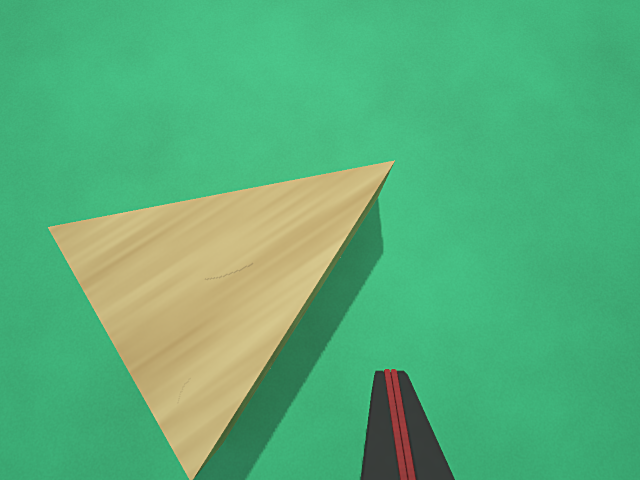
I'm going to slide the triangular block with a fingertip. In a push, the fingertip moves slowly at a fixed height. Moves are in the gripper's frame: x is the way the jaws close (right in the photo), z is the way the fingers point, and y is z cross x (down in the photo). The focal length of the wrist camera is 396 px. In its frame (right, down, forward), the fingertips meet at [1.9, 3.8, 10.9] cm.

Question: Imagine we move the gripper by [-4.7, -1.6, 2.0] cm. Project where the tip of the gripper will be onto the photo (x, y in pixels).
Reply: [222, 283]

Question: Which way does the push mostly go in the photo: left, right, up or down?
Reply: left

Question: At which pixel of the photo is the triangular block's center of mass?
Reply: [228, 286]

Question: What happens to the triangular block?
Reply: It slides along with almost no turn.

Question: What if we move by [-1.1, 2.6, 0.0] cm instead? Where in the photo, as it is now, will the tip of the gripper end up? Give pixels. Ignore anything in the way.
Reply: [343, 423]

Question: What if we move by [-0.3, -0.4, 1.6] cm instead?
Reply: [372, 321]
